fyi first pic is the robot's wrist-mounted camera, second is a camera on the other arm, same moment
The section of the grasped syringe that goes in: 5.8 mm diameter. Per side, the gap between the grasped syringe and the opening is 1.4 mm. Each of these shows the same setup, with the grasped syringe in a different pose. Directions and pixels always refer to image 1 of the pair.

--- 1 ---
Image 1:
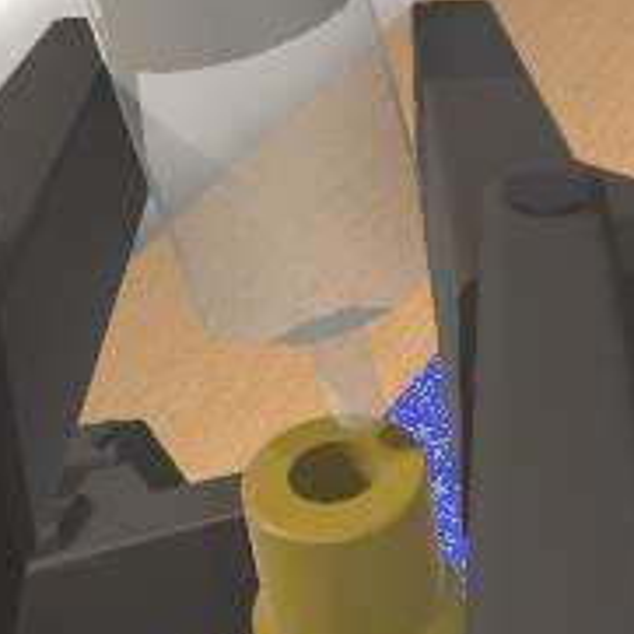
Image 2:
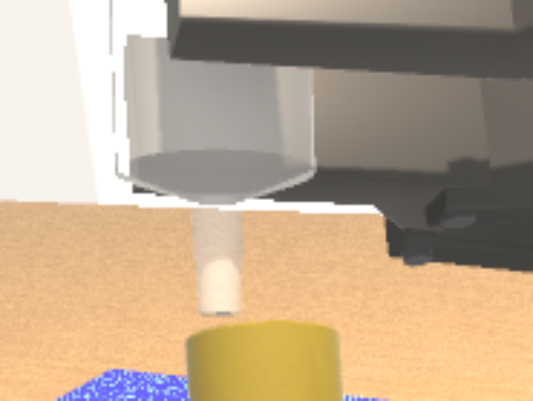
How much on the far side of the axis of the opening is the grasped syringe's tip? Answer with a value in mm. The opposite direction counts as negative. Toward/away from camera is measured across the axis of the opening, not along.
3.7

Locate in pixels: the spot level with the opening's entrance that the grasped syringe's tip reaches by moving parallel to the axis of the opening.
(365, 439)

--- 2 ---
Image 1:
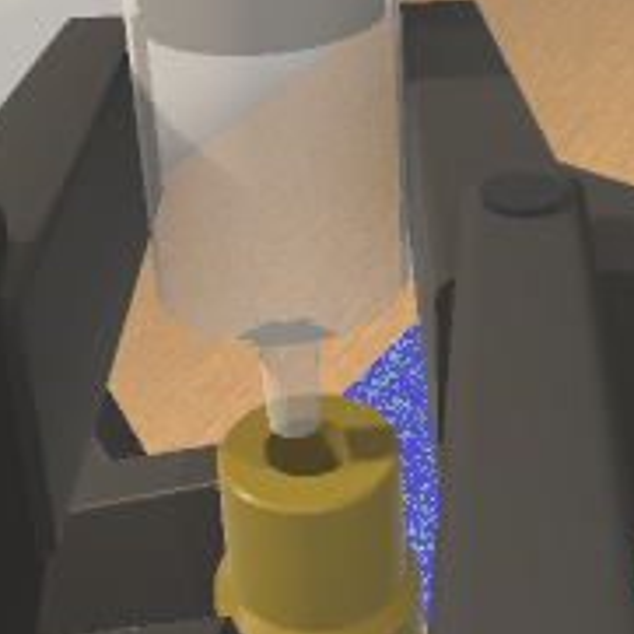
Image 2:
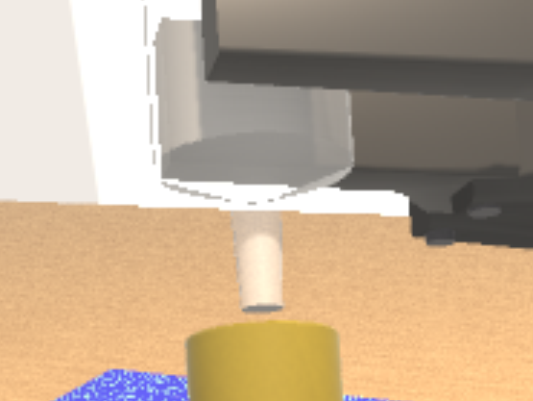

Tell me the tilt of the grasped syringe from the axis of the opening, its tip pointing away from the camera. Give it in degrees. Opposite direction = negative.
0

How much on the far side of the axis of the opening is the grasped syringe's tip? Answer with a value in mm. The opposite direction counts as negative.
0.2

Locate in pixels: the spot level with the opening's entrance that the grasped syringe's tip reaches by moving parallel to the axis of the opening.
(296, 446)

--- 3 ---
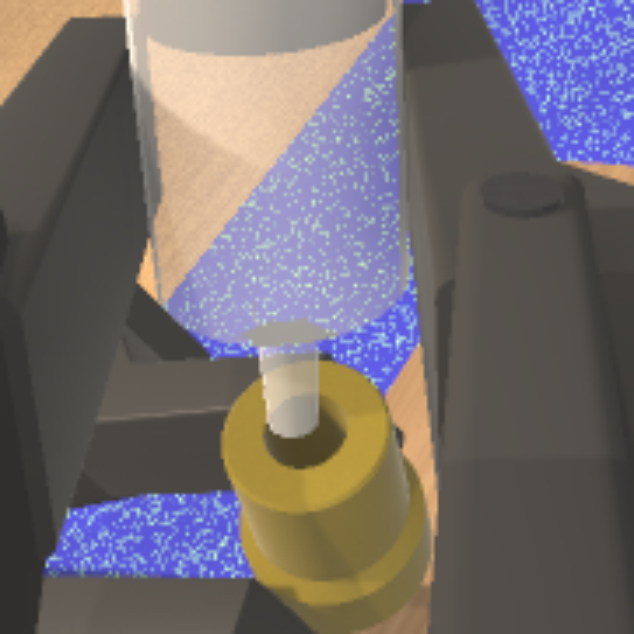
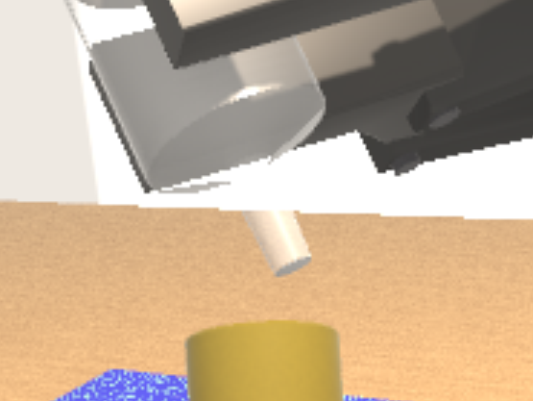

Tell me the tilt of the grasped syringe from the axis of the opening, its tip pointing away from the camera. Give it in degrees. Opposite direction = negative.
-17

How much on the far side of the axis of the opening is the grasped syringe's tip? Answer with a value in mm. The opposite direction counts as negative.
-4.2

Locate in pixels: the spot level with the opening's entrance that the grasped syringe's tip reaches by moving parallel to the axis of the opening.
(308, 468)

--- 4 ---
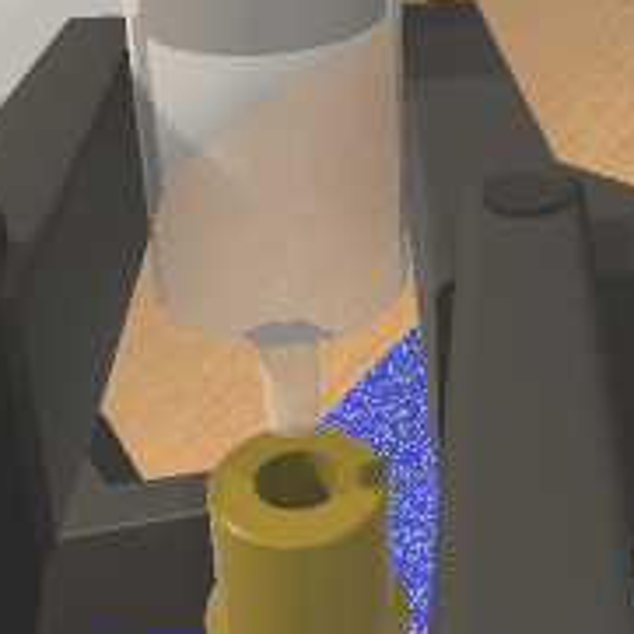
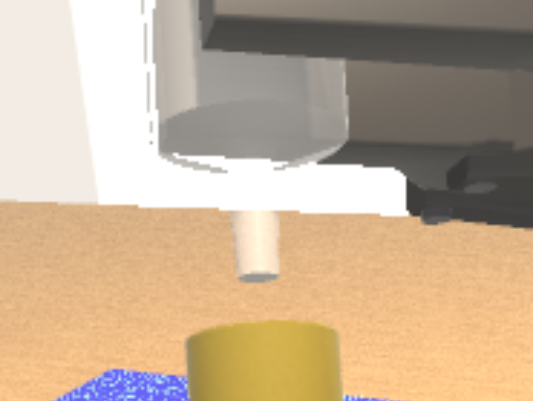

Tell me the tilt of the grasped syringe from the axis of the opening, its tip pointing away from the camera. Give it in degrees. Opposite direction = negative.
0

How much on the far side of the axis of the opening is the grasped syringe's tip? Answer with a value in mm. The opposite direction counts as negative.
0.0

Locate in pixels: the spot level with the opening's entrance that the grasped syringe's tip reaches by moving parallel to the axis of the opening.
(298, 479)

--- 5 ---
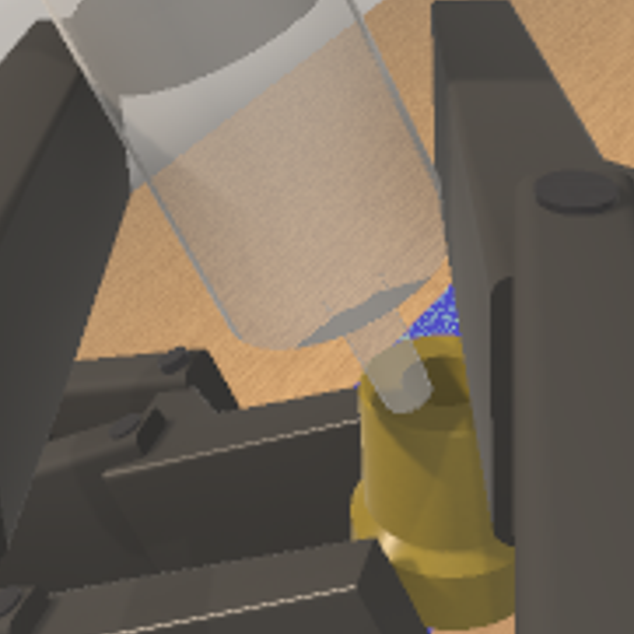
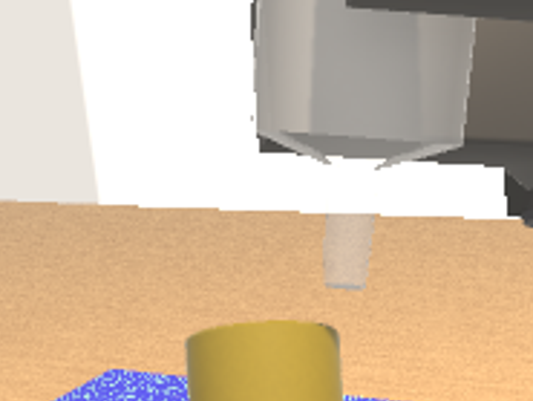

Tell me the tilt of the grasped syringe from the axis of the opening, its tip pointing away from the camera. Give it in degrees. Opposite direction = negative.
3

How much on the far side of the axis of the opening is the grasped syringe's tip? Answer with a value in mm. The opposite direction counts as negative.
-8.9

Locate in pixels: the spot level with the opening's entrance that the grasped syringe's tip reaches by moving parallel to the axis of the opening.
(410, 436)

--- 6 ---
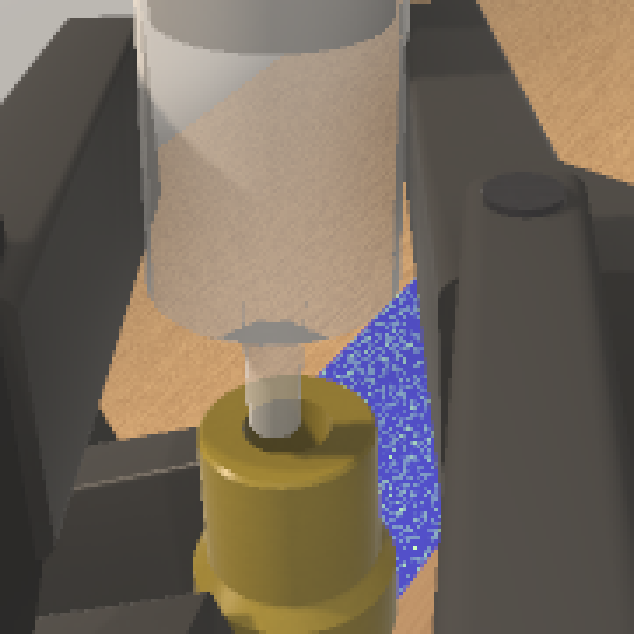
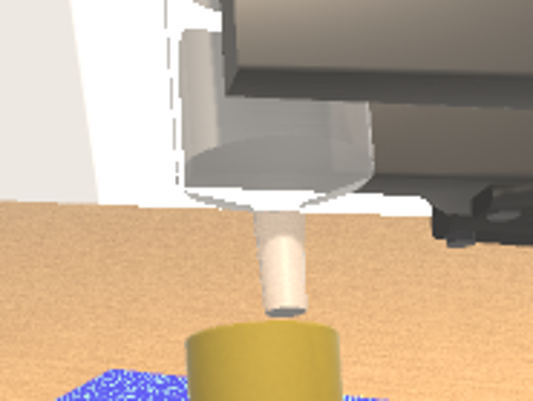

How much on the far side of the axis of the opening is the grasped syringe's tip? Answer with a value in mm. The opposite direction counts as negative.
-2.6

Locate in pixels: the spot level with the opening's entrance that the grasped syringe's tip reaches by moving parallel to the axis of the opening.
(275, 443)
